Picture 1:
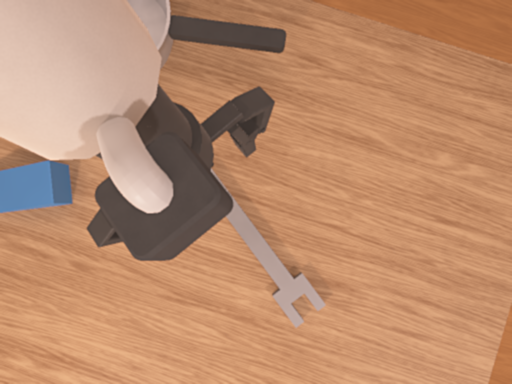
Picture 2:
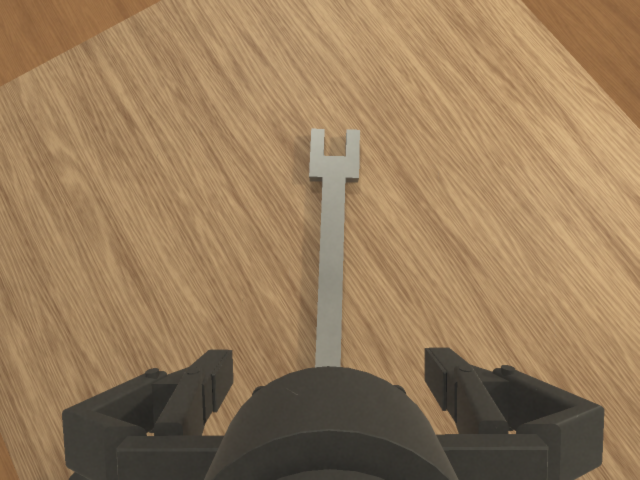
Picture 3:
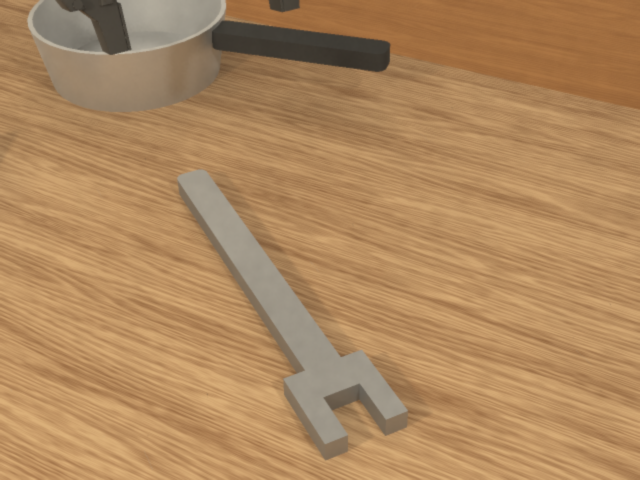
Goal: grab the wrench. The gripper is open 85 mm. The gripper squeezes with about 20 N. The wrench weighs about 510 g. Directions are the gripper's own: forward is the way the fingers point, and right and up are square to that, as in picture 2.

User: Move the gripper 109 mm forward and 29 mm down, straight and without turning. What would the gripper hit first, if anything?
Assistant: Nothing
